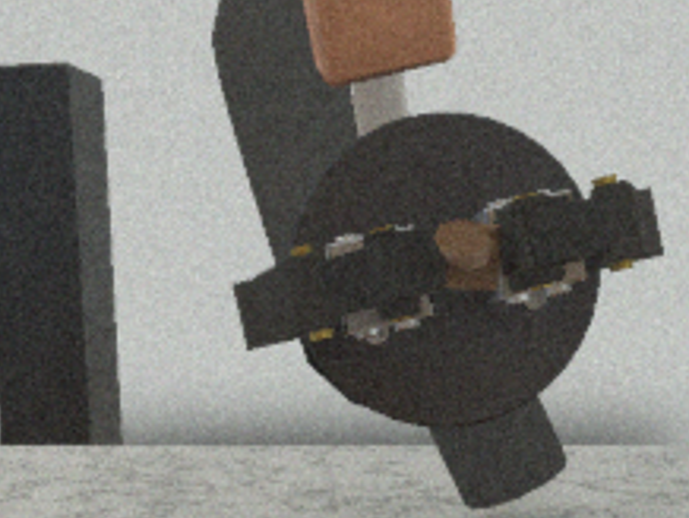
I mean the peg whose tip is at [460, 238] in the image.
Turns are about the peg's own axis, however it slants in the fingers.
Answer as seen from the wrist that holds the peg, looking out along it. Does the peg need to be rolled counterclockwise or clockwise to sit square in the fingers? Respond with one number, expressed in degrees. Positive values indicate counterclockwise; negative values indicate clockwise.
-16
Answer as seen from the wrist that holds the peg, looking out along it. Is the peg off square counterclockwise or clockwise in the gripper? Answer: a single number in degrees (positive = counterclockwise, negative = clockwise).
16
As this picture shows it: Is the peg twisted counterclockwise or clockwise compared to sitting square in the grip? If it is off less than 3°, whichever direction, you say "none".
Clockwise
